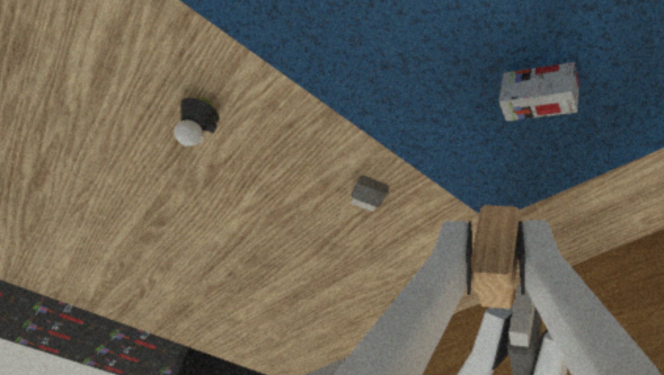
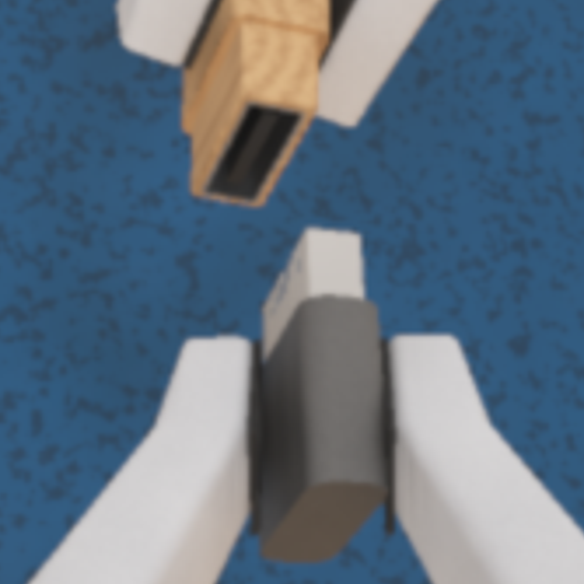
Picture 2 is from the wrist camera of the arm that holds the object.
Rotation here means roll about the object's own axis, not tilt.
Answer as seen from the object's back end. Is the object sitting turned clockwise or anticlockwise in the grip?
clockwise
